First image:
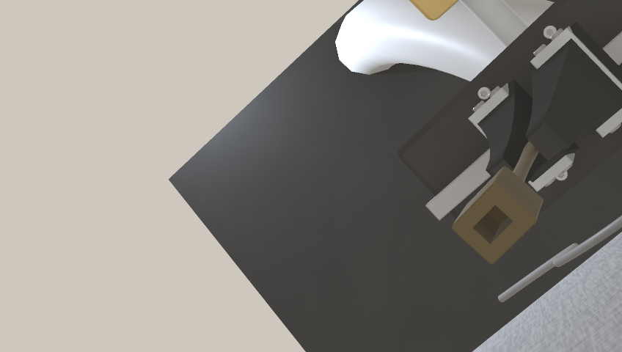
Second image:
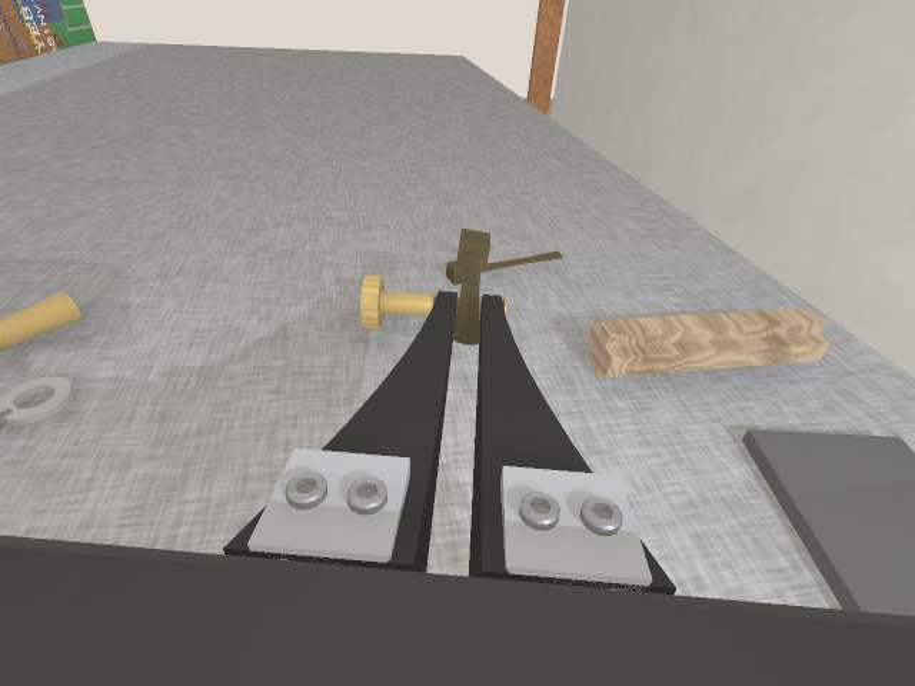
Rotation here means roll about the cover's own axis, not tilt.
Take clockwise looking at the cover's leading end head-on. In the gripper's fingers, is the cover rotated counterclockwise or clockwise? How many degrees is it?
Counterclockwise, 5°
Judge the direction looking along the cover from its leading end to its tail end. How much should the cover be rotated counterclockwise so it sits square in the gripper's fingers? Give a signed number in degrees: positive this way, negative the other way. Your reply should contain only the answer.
-5
